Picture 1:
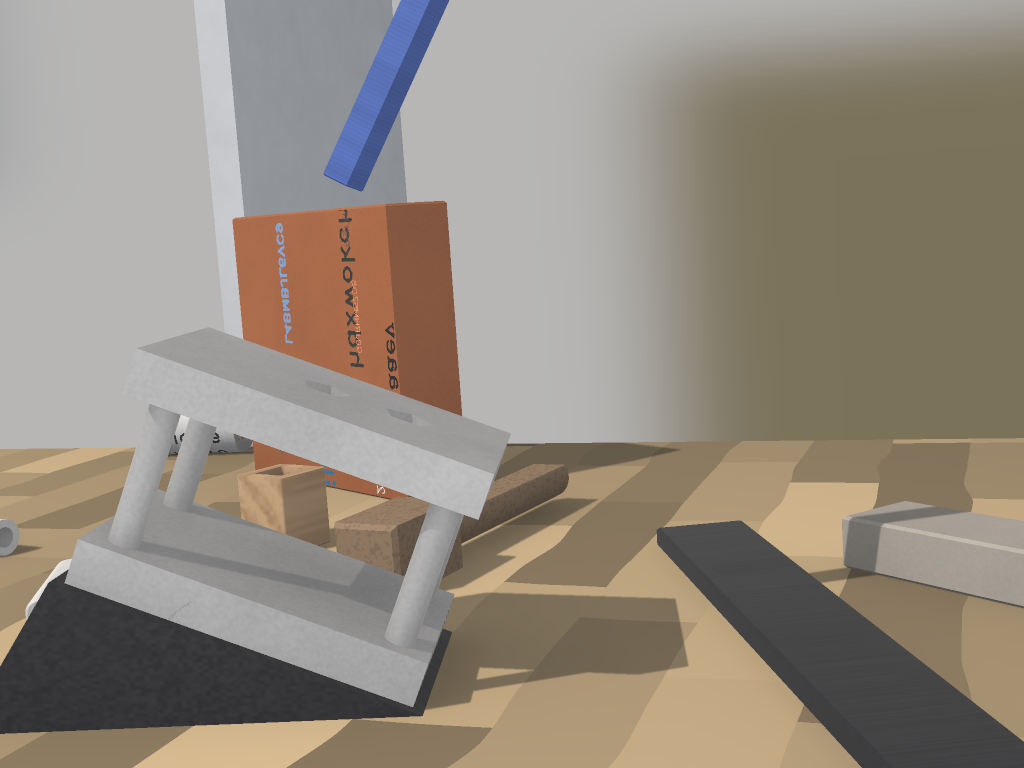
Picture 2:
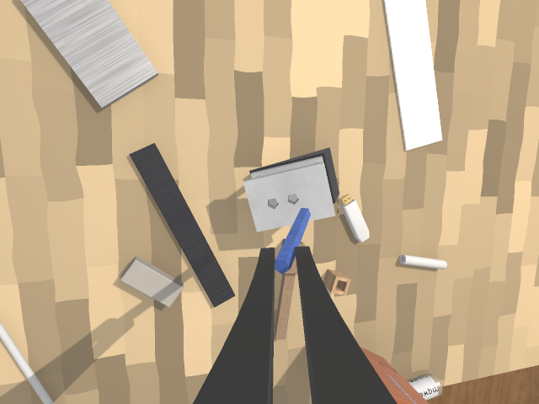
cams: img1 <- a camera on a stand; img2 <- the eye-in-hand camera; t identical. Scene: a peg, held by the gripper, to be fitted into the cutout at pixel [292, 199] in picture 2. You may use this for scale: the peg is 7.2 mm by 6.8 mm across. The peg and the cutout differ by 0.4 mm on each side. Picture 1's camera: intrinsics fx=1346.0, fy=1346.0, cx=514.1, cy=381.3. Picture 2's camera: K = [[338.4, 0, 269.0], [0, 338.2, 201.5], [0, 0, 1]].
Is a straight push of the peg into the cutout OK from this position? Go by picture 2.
Not yet. Swing the peg's back end 7° right, pivoting on its tip. Turn it 11° counterclockwise, as seen from its back end. Shift the peg 9 mm left. Then guide it straight in.
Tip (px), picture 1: (341, 182)
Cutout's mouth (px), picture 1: (325, 388)
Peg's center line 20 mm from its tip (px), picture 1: (392, 68)
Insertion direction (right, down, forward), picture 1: [-0.33, 0.94, 0.14]
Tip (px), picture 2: (304, 212)
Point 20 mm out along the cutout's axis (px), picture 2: (291, 206)
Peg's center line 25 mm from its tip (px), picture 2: (298, 226)
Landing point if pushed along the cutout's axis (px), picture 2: (305, 199)
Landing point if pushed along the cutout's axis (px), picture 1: (280, 370)
